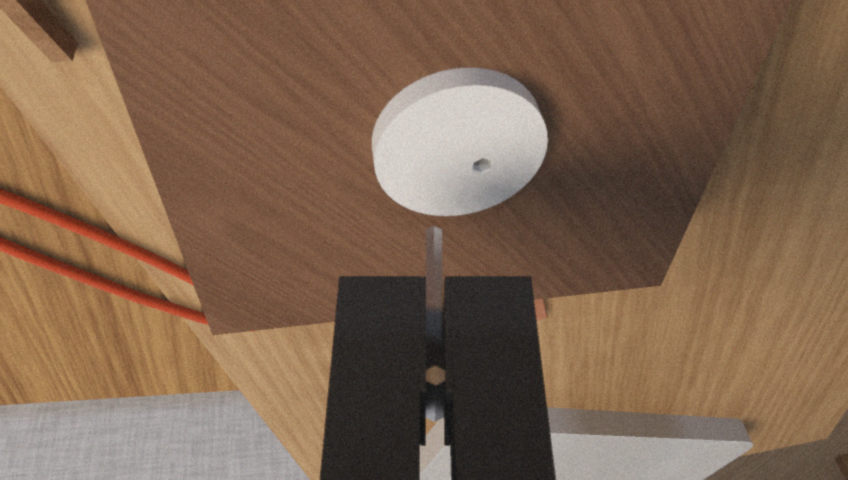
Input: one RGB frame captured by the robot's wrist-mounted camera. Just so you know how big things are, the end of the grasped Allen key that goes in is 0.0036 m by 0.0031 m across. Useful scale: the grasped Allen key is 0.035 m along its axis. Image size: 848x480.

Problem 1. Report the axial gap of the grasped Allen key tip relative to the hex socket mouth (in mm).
15.5 mm
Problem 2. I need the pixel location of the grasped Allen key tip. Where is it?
[433, 231]
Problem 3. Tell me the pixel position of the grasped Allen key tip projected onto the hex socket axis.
[497, 219]
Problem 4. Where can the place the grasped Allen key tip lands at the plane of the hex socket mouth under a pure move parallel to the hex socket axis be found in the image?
[422, 176]
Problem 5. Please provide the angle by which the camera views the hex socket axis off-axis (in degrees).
46°
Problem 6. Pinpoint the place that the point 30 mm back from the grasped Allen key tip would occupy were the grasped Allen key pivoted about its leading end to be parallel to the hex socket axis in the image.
[460, 362]
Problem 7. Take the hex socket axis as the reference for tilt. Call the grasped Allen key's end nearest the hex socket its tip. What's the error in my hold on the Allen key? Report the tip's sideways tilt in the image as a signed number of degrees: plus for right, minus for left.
8°
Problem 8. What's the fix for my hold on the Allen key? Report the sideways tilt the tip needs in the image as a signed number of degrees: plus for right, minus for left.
-8°
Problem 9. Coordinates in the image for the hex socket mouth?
[482, 166]
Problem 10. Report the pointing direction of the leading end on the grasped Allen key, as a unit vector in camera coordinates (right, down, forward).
[0.00, -0.76, 0.65]
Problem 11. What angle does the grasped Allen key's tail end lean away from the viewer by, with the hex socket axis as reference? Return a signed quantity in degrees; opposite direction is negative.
-2
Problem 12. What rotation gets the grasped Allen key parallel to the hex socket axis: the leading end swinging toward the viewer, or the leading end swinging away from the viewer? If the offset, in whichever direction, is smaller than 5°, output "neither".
neither
